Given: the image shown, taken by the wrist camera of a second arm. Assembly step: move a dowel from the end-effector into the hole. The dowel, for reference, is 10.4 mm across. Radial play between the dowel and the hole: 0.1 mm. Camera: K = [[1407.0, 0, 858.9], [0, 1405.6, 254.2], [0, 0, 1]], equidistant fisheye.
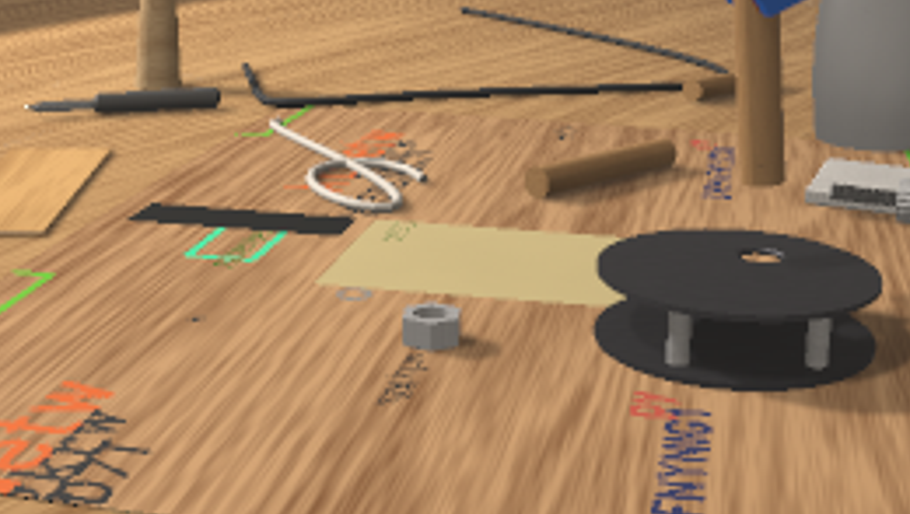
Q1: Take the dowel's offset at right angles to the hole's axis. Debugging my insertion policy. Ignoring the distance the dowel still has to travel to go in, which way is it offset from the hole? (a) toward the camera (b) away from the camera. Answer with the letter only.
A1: a
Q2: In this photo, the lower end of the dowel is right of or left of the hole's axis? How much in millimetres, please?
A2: Left, 1 mm
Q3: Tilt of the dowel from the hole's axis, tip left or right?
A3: Right
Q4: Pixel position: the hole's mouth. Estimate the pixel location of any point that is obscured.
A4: (760, 254)
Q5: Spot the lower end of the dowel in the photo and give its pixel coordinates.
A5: (762, 181)
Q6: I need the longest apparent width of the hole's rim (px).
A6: 44 px
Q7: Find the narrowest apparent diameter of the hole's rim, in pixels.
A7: 12 px
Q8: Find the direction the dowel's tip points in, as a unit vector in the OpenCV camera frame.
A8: [0.02, 0.95, 0.30]
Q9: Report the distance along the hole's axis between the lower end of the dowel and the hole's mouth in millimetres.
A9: 21 mm
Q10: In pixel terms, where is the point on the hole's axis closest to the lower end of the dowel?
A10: (767, 169)
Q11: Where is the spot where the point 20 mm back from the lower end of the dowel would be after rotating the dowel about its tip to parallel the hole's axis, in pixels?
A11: (769, 96)
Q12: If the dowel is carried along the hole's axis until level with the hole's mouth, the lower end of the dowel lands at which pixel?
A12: (755, 269)
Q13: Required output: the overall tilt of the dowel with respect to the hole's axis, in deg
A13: 7°
